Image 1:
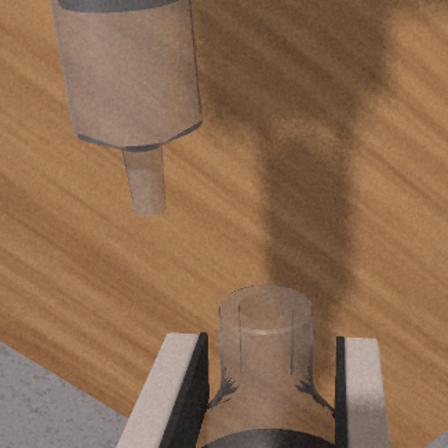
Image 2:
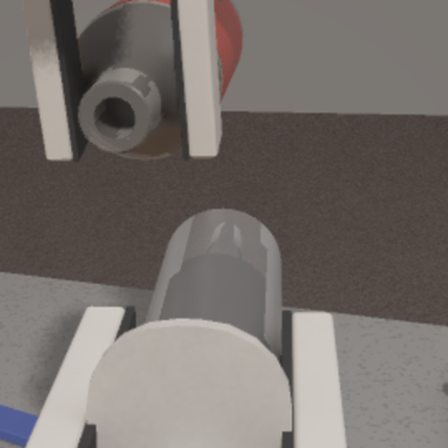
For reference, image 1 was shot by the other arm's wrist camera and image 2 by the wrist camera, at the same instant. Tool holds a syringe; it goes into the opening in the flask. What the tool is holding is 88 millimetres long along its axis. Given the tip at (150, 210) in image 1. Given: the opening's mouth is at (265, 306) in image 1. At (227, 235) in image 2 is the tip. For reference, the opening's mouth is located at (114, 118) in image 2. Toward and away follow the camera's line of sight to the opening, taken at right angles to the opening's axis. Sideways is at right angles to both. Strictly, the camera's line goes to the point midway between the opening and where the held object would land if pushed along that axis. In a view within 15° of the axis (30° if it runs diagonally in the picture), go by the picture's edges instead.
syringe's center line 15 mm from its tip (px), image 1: (136, 107)
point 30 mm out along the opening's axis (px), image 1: (262, 68)
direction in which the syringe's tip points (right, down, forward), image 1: [0.04, 0.87, 0.50]
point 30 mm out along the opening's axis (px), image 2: (71, 170)
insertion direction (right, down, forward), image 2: [0.12, -0.38, 0.92]
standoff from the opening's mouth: 4.3 mm
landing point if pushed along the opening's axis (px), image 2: (229, 226)
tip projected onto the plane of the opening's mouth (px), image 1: (152, 237)

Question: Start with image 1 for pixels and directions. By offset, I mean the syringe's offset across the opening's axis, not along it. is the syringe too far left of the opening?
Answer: yes

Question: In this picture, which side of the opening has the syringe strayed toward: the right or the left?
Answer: It has strayed toward the left.

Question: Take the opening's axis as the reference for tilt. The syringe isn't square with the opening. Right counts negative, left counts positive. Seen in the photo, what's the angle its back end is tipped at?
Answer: 2.3°

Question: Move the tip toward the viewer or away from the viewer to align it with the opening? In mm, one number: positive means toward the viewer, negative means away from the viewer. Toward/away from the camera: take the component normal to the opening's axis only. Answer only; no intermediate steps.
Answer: +21.2

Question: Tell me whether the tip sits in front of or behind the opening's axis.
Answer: behind

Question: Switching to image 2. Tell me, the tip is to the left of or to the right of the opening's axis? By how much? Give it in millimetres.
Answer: 24.6 mm right
